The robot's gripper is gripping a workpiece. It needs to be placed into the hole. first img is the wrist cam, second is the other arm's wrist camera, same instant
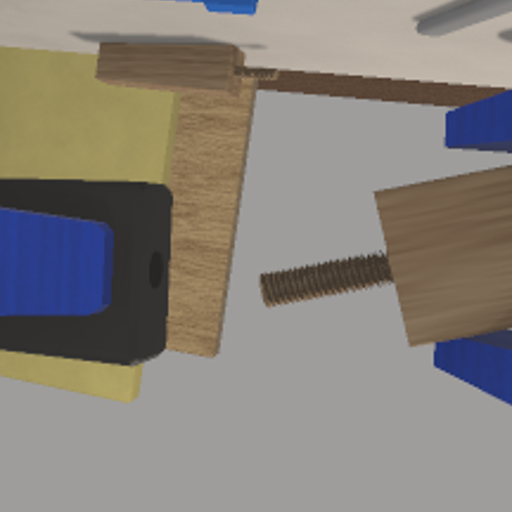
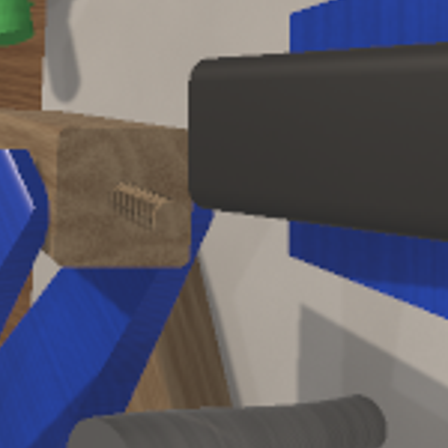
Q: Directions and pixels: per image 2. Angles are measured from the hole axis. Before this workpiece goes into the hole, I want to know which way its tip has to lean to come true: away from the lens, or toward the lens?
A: Away from the lens
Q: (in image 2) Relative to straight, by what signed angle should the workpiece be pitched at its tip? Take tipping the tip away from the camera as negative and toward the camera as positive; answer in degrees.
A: -15°
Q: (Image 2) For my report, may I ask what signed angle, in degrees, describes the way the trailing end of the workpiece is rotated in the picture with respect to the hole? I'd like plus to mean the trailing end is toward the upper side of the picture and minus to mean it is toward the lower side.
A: +5°
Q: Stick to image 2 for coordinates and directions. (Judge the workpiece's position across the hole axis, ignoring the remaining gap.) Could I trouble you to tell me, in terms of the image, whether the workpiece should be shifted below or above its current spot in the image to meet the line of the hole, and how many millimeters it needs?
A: Above, 13.4 mm
